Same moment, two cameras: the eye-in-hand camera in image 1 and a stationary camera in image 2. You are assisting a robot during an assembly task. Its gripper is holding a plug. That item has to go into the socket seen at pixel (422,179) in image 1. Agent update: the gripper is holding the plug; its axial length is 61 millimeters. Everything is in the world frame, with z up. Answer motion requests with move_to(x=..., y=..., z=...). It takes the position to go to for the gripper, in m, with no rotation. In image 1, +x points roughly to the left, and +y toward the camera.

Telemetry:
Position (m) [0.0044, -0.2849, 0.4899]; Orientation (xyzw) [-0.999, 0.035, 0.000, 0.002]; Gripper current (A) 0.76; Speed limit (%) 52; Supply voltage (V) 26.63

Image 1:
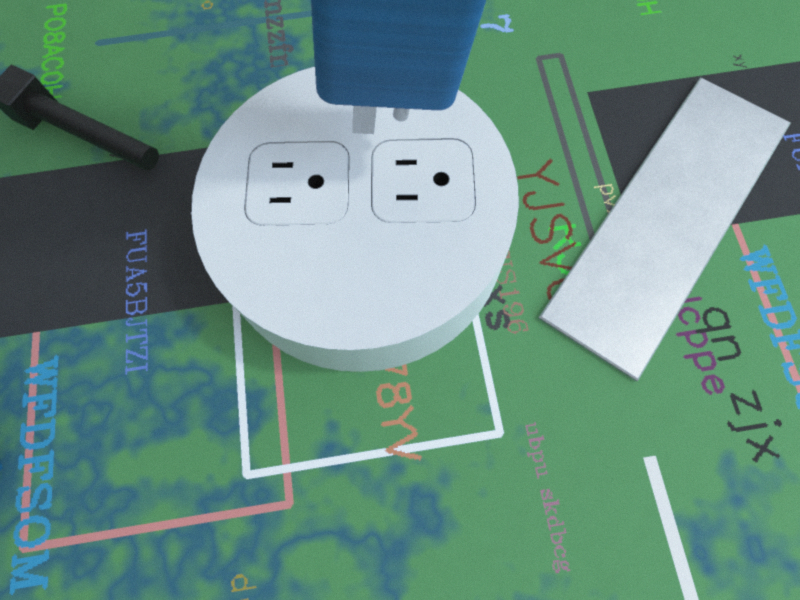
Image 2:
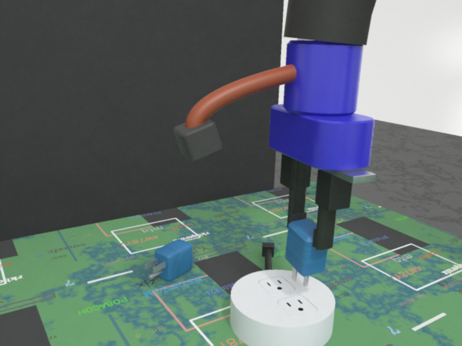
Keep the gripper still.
move_to(x=0.0044, y=-0.2849, z=0.4899)
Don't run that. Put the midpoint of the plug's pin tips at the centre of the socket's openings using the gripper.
move_to(x=-0.0071, y=-0.2721, z=0.4730)
